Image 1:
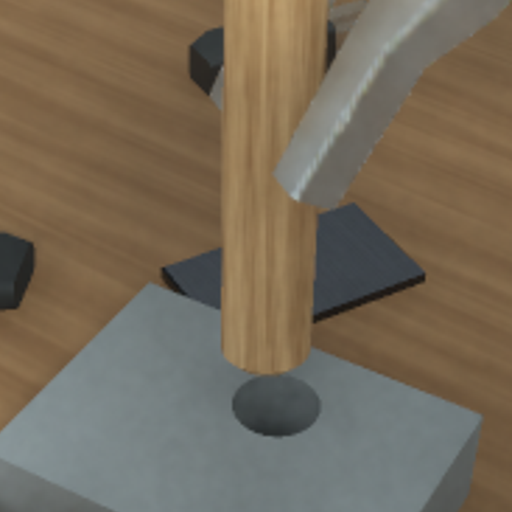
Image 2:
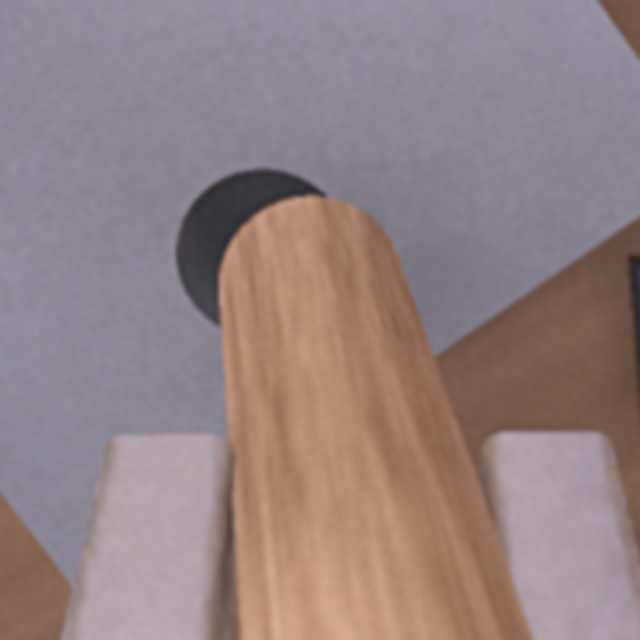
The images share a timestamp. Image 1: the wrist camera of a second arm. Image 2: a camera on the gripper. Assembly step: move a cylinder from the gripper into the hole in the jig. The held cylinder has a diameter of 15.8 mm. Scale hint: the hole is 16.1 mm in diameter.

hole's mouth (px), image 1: (276, 405)
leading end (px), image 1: (265, 356)
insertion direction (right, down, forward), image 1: [-0.04, 0.70, 0.71]

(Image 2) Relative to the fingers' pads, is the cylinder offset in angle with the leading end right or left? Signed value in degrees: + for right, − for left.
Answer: -5
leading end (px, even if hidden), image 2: (309, 276)
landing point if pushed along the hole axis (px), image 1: (264, 389)

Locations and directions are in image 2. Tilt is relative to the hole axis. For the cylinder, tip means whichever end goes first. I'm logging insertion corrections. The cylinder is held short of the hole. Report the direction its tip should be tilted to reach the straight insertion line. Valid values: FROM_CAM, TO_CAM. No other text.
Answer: FROM_CAM

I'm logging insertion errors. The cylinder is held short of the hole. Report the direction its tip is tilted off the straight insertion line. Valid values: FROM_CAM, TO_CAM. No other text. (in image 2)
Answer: TO_CAM
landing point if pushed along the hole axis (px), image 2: (313, 252)

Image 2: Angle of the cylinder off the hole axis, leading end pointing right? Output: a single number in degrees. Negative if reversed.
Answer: -7
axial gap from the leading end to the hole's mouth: 0.0080 m
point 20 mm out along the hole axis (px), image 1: (279, 320)

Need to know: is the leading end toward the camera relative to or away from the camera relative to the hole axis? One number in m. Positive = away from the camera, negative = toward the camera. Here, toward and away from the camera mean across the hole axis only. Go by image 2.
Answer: -0.0011

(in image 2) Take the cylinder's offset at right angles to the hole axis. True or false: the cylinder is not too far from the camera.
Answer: True
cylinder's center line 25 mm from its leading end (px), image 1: (269, 234)

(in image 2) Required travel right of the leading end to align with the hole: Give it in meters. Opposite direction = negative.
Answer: -0.0045

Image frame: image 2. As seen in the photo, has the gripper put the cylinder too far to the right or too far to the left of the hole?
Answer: It has put it too far to the right.
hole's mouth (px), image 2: (263, 254)
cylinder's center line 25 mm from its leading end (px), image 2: (332, 389)

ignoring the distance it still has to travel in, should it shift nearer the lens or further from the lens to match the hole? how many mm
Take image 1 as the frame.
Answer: nearer the lens, 4.0 mm
